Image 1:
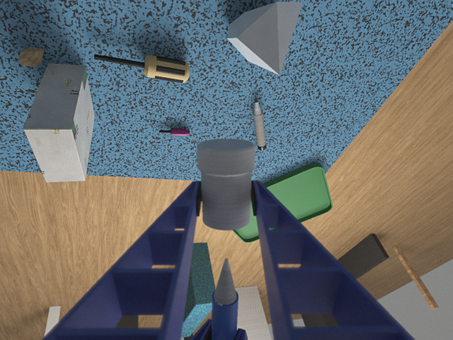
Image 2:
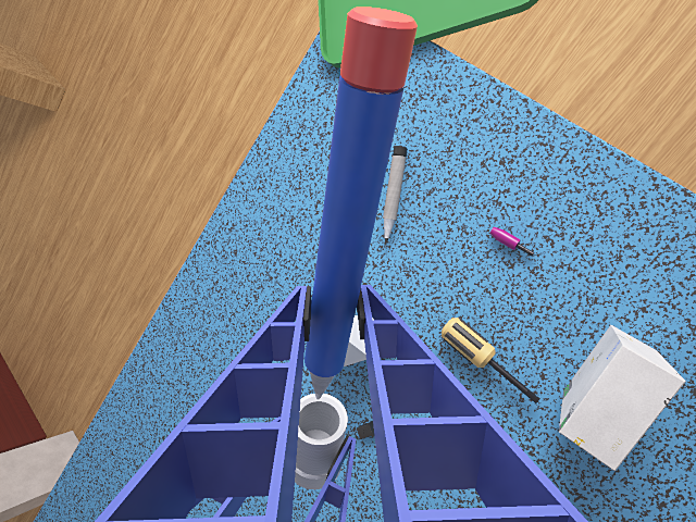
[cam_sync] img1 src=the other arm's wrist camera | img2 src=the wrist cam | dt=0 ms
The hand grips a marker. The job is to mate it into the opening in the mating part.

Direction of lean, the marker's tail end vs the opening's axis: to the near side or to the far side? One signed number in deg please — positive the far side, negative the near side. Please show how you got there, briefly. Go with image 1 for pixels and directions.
Leading end at x=226, y=258
50 mm back along its center line: x=224, y=331
If it were straight, that would be at x=226, y=332
The difference has a component of 1.4 px to the far side
At about 1.43 px/mm, that's 1.4 / 1.43 = 1.0 mm
Its tail end leans asin(1.0 / 50) = 1° that way, so its leading end points to the near side
So: 1

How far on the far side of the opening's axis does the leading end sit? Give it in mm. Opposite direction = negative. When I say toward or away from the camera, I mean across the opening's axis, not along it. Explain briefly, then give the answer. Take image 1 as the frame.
Image 1: leading end at x=226, y=258, opening at x=226, y=218
Image 2: leading end at x=318, y=398, opening at x=319, y=417
Let g be the gap along the axis, d the offset away from image 1's camera, and s the offset to the right in image 1
s ≈ -0.2 mm
In image 1 it looks 21.1 mm out along the axis: 0.89 g - 0.45 d = 21.1
In image 2 it looks 7.4 mm out along the axis: 0.52 g + 0.8 d + 0.31 s = 7.4
Solving: g = 21.4 mm, d = -4.6 mm
So: -4.6

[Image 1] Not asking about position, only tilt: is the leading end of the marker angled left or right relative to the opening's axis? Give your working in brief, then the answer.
Leading end at x=226, y=258
50 mm back along its center line: x=224, y=331
If it were straight, that would be at x=226, y=332
The difference has a component of 2.7 px left
At about 1.71 px/mm, that's 2.7 / 1.71 = 1.6 mm
Its tail end leans asin(1.6 / 50) = 2° that way, so its leading end points right
So: Right
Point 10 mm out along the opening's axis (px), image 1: x=226, y=235
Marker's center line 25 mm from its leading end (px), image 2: x=324, y=359
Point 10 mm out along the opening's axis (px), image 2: x=320, y=405
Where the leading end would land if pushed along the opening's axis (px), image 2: x=315, y=426
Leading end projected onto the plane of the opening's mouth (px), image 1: x=226, y=222

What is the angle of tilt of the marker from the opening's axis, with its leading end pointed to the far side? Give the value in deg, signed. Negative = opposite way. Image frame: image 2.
0
